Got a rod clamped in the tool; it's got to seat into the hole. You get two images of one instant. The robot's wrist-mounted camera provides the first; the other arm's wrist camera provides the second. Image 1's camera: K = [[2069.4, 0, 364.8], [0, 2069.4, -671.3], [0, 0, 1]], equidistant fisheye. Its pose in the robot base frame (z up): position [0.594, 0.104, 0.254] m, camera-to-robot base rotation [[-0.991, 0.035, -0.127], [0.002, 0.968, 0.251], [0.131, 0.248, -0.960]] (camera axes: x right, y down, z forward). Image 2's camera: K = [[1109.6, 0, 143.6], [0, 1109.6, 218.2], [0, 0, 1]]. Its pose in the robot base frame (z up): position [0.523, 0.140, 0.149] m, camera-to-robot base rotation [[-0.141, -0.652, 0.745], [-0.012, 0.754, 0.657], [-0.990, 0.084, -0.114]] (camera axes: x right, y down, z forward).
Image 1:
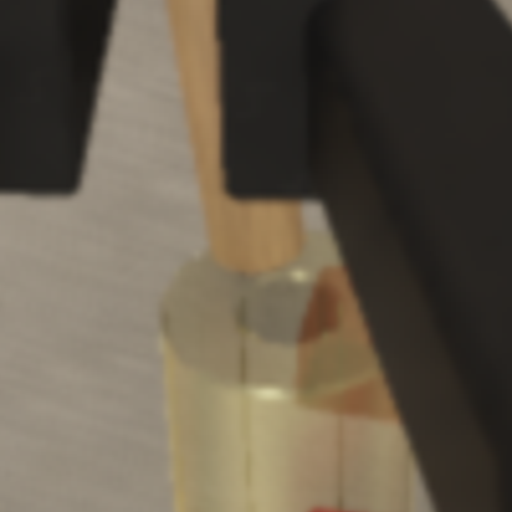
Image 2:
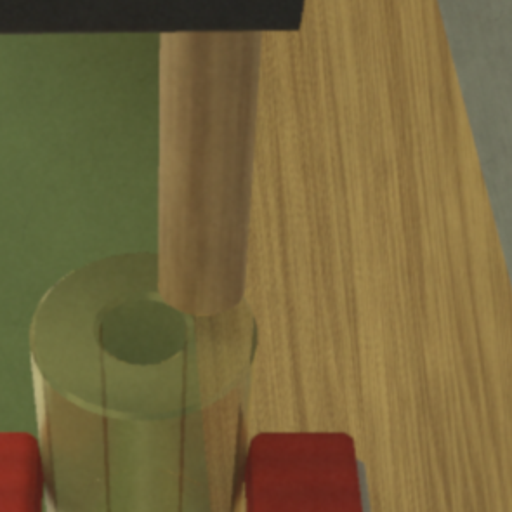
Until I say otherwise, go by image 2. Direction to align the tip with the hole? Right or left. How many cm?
left, 0.47 cm
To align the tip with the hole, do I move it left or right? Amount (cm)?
left, 0.47 cm
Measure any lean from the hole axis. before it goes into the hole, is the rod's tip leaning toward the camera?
yes
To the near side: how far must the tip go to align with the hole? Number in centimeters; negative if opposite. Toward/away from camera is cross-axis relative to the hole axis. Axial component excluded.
0.25
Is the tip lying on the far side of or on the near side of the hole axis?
far side
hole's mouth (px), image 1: [288, 306]
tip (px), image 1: [259, 247]
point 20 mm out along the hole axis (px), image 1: [283, 89]
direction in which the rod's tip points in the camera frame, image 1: [0.10, 0.96, 0.26]
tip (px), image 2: [201, 292]
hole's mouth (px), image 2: [143, 327]
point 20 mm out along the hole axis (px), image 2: [142, 128]
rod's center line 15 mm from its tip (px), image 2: [207, 135]
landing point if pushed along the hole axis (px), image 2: [200, 306]
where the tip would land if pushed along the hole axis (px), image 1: [259, 263]
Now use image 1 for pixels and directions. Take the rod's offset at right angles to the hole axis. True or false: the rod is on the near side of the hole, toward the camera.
False
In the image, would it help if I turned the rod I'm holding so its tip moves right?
No
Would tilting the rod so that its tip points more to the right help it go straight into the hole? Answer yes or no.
no
